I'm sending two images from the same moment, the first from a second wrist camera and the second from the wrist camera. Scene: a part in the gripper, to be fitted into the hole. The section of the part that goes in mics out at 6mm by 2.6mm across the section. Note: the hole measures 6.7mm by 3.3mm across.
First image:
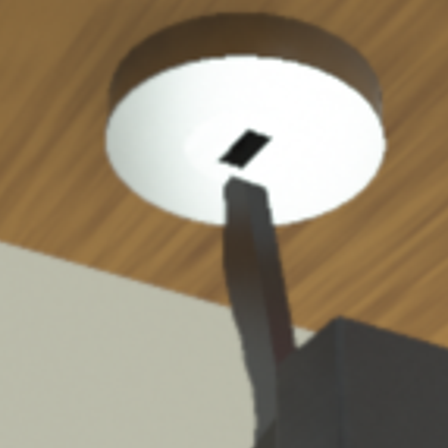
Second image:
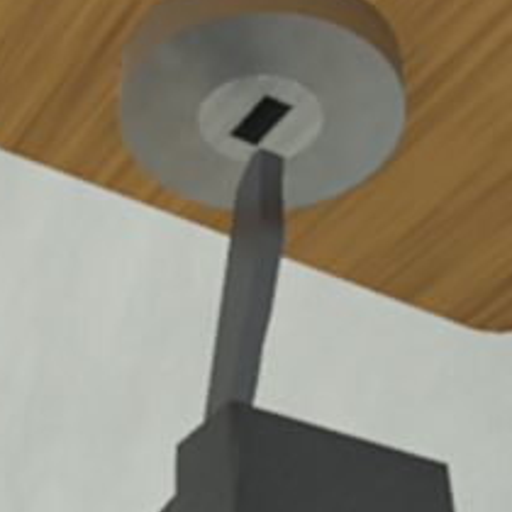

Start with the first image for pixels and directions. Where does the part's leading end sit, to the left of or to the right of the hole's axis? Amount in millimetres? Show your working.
Tip at (238, 183), hole at (245, 148)
Gap along the axis ≈ 4.2 mm
Pushed straight in, it lands at (238, 148)
Its miss has a component of 6.5 px to the left
Scale that way ≈ 10.01 px/mm
Offset = 6.5 / 10.01 = 0.6 mm
=> 0.6 mm left
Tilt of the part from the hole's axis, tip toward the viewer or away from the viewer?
away
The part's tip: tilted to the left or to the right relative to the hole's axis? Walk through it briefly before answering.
Tip at (238, 183)
20 mm back along its center line: (262, 332)
If it were straight, that would be at (235, 364)
The difference has a component of 25.8 px to the right
At about 11.01 px/mm, that's 25.8 / 11.01 = 2.3 mm
Its tail end leans asin(2.3 / 20) = 7° that way, so its tip points to the left
=> left
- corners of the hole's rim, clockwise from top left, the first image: (247, 126), (276, 136), (243, 170), (215, 161)
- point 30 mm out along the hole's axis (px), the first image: (242, 421)
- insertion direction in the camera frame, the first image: [-0.01, -0.88, 0.48]
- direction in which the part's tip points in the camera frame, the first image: [-0.14, -0.74, 0.66]
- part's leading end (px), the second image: (268, 155)
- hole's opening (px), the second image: (260, 120)
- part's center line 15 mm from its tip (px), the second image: (247, 301)
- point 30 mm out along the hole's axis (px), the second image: (264, 386)
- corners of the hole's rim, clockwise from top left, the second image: (265, 93), (294, 106), (256, 146), (228, 134)
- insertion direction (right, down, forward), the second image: [0.01, -0.87, 0.49]
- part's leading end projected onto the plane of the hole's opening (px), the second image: (267, 121)
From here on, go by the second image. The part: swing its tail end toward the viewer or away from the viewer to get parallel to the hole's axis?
toward
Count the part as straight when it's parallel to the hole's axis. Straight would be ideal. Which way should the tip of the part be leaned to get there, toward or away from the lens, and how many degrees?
Away from the lens, 13°
